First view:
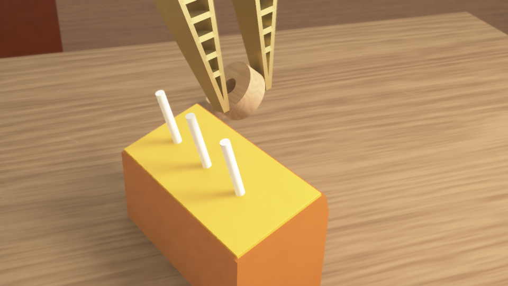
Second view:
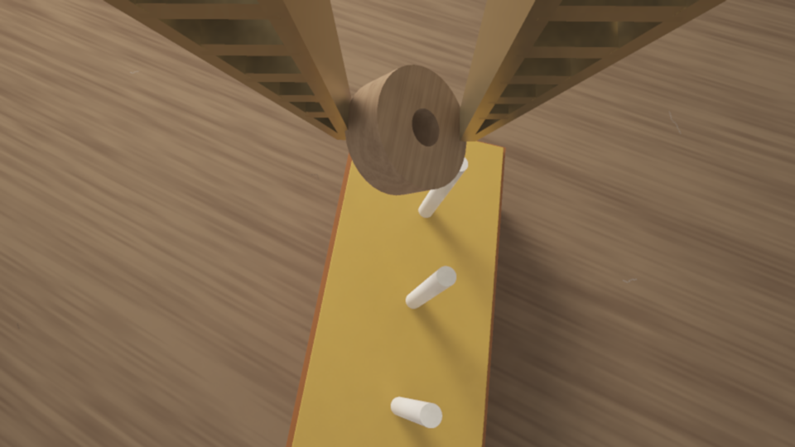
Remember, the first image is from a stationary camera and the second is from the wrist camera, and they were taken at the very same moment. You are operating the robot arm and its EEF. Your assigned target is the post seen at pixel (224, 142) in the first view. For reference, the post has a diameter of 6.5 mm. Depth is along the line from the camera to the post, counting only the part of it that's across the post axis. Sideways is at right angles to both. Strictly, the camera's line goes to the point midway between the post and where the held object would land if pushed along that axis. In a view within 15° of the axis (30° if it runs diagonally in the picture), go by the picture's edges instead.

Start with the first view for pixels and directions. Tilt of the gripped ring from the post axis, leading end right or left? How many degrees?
right, 31 deg

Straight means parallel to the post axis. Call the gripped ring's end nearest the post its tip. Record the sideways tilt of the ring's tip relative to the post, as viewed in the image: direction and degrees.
Right, 31°

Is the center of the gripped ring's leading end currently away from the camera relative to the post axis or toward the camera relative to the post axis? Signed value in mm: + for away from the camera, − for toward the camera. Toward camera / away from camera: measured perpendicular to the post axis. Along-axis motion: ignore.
18.0

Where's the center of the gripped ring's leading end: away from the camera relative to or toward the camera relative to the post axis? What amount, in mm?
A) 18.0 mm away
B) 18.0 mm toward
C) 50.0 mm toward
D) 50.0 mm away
A

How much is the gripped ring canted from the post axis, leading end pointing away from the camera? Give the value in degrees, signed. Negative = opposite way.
10

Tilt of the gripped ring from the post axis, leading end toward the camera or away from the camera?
away
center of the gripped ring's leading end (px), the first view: (244, 96)
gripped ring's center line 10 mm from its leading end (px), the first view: (234, 89)
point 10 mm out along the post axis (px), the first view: (221, 130)
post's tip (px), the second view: (459, 163)
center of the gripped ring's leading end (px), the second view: (391, 138)
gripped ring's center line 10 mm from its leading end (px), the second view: (414, 131)
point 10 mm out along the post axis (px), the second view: (468, 149)
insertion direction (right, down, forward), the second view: [-0.19, 0.33, 0.93]
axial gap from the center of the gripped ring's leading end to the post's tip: 17.1 mm
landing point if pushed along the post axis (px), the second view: (382, 164)
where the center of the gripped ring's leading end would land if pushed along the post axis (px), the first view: (249, 116)

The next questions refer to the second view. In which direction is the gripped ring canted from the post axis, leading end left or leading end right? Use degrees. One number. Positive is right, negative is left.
-33

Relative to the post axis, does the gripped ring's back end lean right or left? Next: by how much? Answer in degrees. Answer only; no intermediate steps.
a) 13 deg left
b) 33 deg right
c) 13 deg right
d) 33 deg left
b

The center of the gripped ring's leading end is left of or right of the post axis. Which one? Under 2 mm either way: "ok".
left

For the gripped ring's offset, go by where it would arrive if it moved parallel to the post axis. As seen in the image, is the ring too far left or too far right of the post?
Too far left
